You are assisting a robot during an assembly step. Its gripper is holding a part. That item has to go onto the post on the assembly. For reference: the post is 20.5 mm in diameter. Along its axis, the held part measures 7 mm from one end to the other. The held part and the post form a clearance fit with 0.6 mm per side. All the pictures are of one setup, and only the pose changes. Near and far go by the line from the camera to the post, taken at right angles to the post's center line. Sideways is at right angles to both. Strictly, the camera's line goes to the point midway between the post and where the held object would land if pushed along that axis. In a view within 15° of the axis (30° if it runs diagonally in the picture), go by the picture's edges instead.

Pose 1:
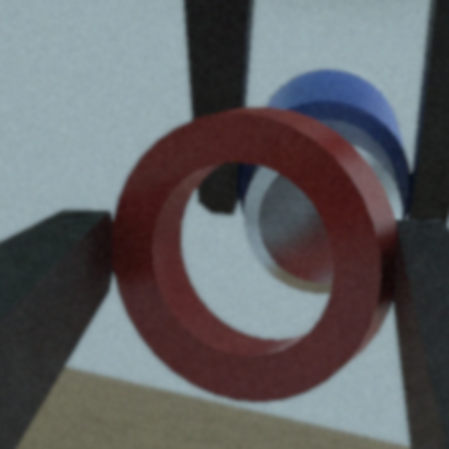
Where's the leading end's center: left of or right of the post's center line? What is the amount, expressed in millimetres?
6.2 mm left
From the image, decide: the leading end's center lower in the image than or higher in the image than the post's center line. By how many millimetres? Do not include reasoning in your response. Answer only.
0.6 mm higher
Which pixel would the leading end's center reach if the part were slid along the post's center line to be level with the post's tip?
(273, 216)

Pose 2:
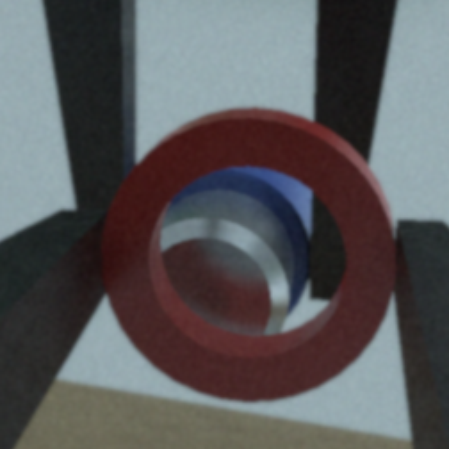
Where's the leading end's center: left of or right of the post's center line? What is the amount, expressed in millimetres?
3.5 mm right
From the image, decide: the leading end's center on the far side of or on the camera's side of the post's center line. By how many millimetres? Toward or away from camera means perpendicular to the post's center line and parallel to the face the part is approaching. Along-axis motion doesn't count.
11.0 mm to the camera's side
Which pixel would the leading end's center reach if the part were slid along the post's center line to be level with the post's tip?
(259, 228)

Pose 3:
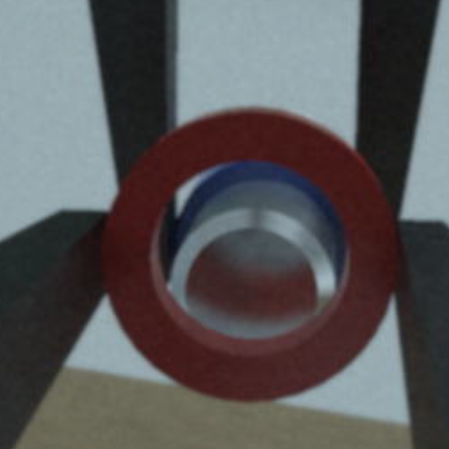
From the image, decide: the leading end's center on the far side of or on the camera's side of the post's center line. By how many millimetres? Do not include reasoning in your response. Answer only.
8.2 mm to the camera's side
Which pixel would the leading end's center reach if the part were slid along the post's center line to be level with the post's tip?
(258, 227)

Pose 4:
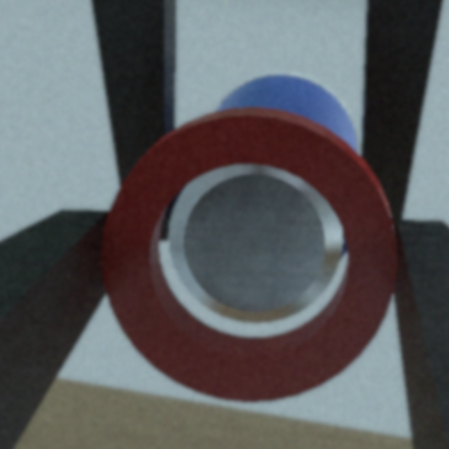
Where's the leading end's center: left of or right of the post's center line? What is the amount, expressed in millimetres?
0.0 mm
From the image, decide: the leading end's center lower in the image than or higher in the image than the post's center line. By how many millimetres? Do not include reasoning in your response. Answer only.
0.0 mm
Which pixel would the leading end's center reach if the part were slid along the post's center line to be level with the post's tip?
(254, 243)

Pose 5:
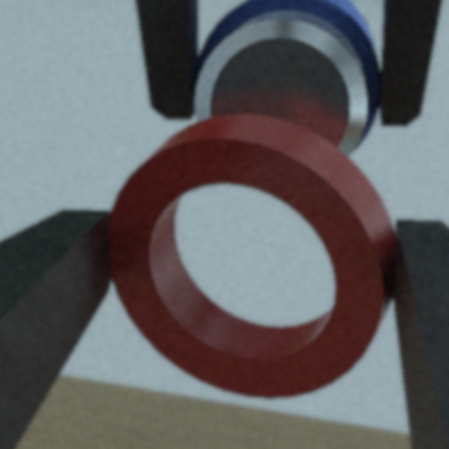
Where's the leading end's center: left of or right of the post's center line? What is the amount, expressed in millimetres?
1.8 mm left
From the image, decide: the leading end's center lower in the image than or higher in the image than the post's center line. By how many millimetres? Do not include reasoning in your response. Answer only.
15.0 mm lower
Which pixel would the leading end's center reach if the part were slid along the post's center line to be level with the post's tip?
(265, 232)

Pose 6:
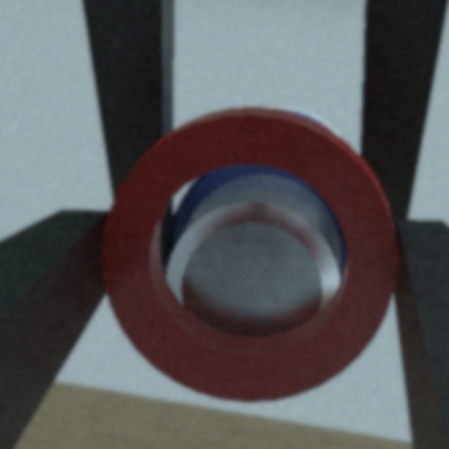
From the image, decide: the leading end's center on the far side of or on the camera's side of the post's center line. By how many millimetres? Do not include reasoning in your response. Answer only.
5.5 mm to the camera's side
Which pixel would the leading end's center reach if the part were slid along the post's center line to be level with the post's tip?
(253, 245)

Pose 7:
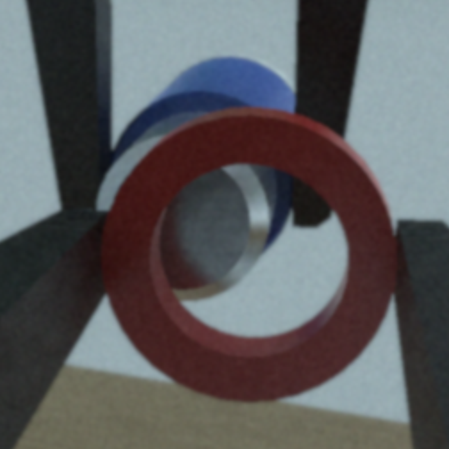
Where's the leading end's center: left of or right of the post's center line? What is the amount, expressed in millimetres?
8.8 mm right
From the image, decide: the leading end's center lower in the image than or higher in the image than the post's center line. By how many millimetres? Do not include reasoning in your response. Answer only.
2.1 mm lower
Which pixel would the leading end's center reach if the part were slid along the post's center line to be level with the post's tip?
(255, 240)

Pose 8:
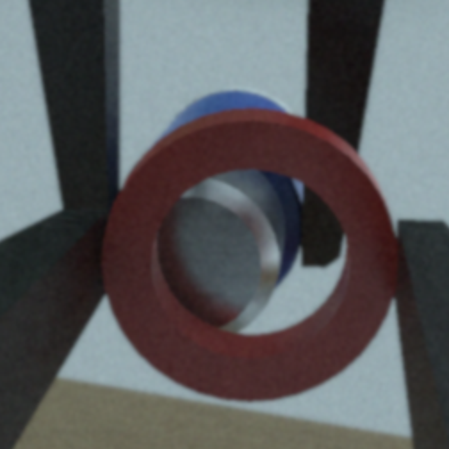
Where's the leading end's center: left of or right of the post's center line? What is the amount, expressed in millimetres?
5.8 mm right
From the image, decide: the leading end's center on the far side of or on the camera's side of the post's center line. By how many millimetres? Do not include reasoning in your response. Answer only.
5.2 mm to the camera's side
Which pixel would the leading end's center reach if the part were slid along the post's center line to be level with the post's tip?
(252, 242)
